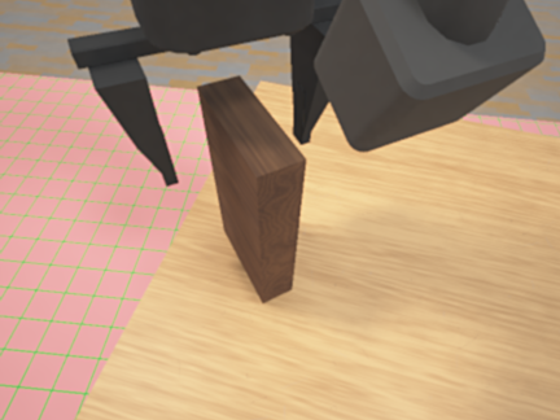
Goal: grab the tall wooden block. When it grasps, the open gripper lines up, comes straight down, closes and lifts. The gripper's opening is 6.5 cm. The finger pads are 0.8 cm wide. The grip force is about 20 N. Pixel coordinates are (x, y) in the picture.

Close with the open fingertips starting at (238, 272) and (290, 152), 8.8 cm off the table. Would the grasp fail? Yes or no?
Yes
